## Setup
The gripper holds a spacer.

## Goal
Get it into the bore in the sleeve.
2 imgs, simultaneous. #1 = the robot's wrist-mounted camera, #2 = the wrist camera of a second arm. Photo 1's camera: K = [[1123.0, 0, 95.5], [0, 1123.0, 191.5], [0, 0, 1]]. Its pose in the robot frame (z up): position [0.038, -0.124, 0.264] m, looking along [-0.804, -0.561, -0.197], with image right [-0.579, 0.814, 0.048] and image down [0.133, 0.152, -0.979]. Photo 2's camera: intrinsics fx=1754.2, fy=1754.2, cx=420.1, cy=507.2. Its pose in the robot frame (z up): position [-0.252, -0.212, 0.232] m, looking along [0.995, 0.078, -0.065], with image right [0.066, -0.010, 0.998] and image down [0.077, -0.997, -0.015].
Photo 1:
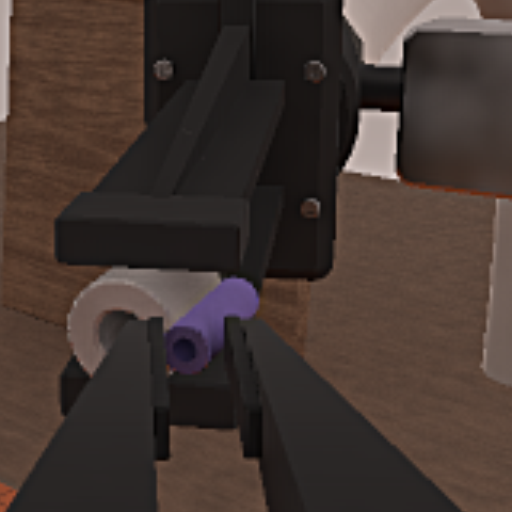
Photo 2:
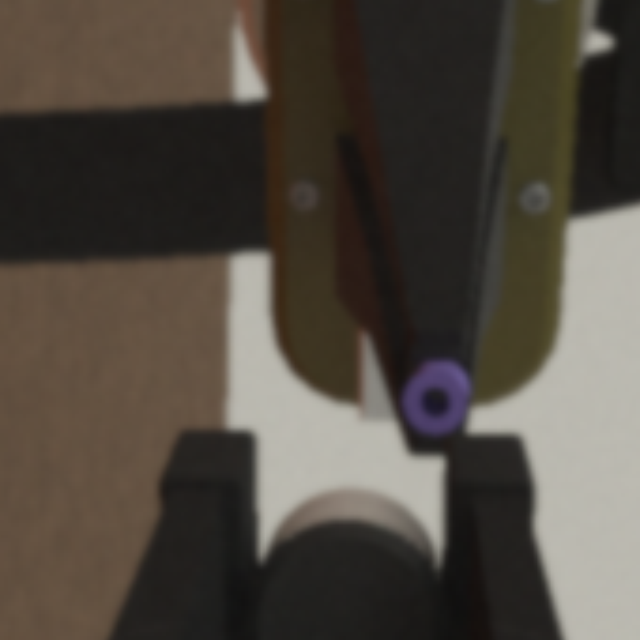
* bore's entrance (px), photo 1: (121, 337)
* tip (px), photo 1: (236, 299)
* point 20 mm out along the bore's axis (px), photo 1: (59, 396)
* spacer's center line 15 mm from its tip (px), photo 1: (200, 335)
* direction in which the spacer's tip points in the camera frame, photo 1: [0.40, -0.19, 0.90]
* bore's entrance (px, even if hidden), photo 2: (351, 574)
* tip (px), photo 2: (435, 402)
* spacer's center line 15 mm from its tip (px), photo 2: (438, 391)
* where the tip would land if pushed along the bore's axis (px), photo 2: (435, 402)
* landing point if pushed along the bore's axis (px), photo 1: (236, 299)
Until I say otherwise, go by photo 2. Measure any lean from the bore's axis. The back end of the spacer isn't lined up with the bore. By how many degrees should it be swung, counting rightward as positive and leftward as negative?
-3.0°
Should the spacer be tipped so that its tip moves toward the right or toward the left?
Its tip should move toward the right.
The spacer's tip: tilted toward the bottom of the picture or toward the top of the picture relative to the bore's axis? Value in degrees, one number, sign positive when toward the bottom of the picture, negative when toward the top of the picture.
0.0
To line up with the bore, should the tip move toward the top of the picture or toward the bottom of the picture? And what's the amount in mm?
down, 16 mm
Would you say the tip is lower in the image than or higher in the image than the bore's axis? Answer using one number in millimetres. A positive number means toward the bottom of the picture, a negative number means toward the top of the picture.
-16
